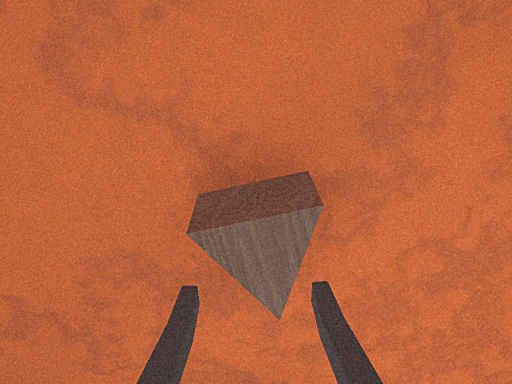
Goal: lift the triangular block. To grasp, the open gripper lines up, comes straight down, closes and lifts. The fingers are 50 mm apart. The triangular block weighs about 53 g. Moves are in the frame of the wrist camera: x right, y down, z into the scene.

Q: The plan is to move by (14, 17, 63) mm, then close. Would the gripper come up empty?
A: Yes

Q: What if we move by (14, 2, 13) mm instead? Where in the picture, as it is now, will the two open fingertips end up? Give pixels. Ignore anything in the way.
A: (232, 291) and (336, 288)

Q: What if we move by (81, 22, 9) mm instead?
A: (374, 338) and (480, 335)

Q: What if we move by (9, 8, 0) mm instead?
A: (218, 315) and (330, 311)

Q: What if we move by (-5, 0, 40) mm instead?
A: (201, 275) and (291, 272)
